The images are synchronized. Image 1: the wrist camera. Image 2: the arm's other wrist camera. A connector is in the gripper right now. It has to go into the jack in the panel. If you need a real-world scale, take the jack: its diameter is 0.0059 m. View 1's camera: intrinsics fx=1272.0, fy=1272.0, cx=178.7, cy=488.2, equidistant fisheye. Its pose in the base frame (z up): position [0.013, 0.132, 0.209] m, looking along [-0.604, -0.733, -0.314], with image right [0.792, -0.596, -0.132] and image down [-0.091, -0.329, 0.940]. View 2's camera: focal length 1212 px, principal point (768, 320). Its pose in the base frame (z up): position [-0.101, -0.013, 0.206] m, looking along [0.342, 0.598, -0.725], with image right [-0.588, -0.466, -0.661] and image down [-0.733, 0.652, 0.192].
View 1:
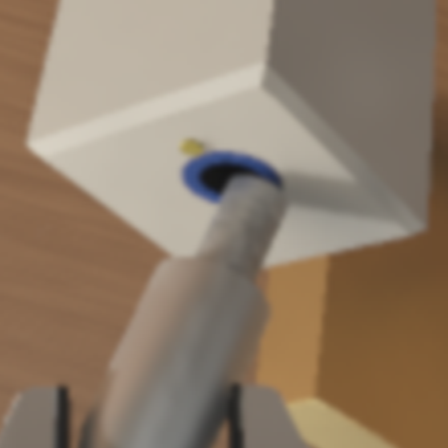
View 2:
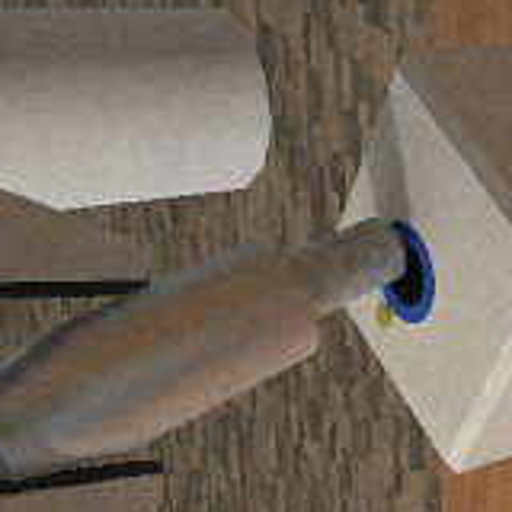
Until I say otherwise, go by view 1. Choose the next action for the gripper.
Tilt the connector's rear end 15° to the right, pivoting on its tip. Move the connector 2.6 mm to the left. Then guide it straight in.
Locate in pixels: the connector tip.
(261, 190)
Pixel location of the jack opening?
(231, 180)
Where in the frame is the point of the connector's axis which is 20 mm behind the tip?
(171, 386)
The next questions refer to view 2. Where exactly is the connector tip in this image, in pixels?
(391, 243)
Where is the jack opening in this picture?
(404, 272)
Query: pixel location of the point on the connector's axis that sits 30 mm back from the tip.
(32, 418)
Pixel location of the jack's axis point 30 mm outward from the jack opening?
(11, 346)
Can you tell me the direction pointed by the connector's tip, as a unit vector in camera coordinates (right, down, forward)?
[0.61, -0.44, 0.66]
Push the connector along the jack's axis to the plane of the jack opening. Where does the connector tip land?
(398, 242)
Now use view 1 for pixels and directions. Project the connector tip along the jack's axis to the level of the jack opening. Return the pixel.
(261, 183)
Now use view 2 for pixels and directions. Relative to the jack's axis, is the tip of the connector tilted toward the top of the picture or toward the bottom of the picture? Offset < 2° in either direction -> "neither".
Up
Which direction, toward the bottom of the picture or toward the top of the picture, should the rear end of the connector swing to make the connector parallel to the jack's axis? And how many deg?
Up, 15°
